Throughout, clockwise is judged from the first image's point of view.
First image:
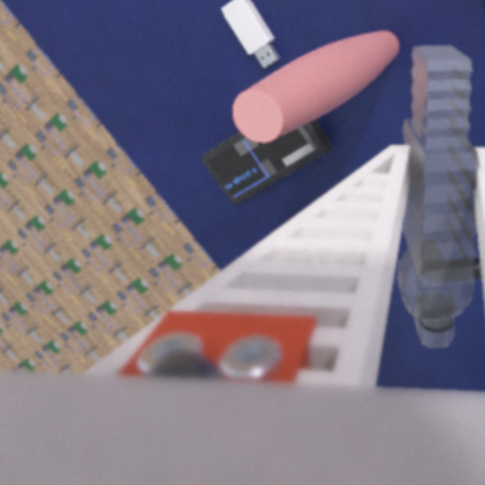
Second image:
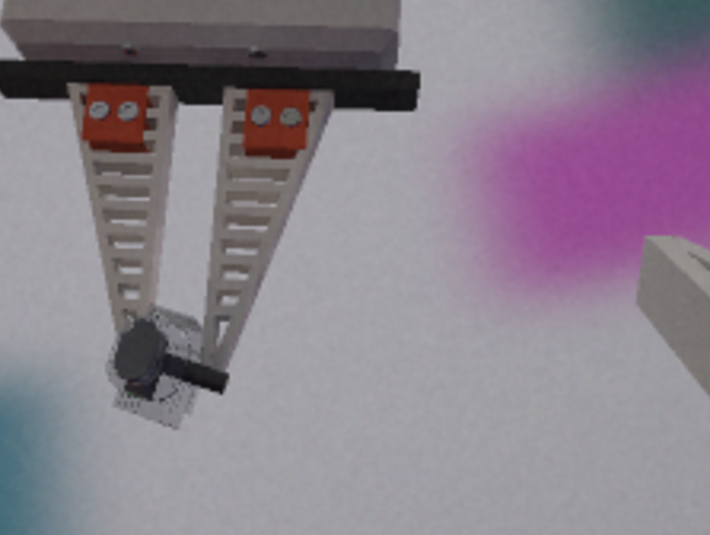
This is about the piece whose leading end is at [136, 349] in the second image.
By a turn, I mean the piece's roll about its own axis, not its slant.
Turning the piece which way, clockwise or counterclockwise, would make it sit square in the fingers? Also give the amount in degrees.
clockwise, 14°
